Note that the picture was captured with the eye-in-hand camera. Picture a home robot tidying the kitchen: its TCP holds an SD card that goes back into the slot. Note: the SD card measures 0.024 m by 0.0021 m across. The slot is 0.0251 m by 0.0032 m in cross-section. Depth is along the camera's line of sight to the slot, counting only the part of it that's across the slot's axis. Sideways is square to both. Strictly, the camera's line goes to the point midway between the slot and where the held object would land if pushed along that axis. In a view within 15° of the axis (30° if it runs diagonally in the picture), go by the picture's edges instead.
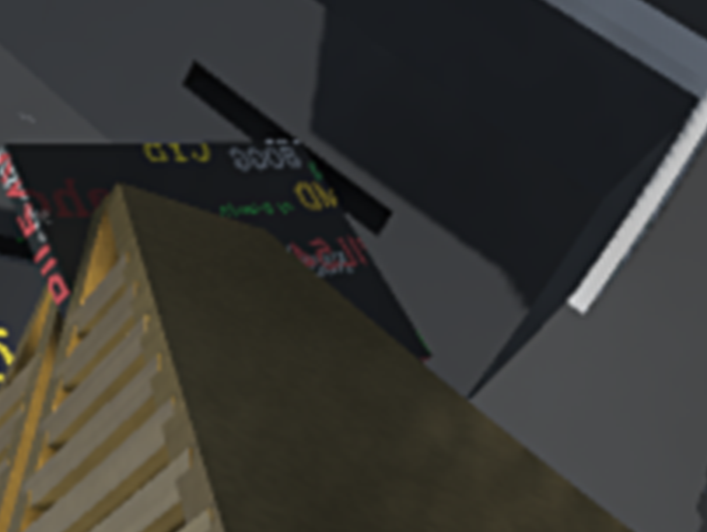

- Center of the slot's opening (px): (283, 146)
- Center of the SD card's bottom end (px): (357, 250)
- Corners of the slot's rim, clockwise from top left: (194, 59), (393, 211), (378, 237), (181, 84)
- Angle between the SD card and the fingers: 64.0°
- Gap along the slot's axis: 5.9 mm
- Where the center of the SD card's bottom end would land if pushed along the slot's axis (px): (389, 230)
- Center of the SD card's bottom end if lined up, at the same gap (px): (248, 162)

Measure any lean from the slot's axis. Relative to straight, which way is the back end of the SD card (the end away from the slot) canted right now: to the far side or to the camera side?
Far side

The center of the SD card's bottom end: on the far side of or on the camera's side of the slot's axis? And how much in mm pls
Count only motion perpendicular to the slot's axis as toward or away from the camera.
Camera's side, 5.8 mm

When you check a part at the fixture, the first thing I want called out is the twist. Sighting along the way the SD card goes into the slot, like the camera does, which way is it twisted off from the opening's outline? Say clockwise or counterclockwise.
clockwise
